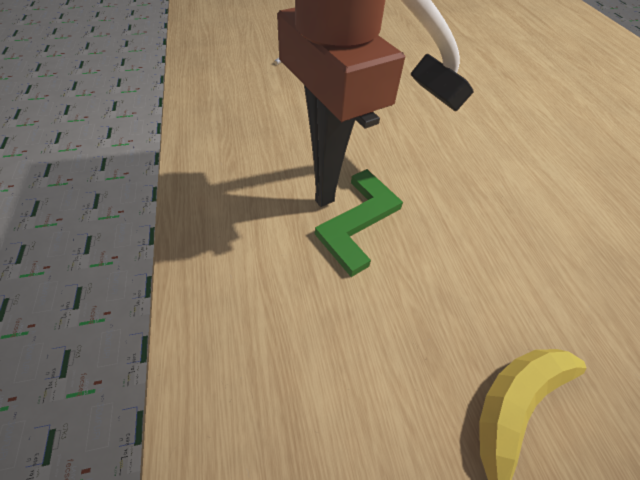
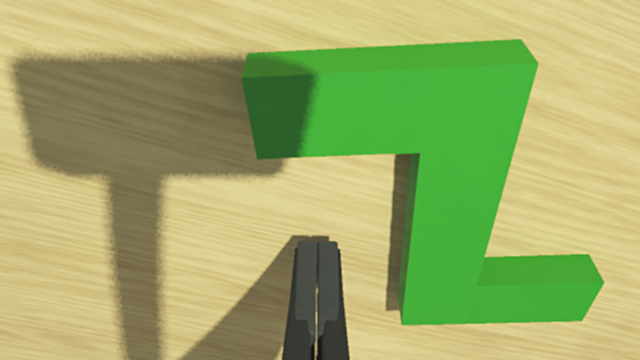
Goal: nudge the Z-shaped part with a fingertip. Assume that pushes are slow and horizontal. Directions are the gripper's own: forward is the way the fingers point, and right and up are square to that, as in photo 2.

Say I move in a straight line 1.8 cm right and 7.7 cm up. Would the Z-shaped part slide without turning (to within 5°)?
No

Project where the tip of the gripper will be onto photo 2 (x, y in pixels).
(415, 1)

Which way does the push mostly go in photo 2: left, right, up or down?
up
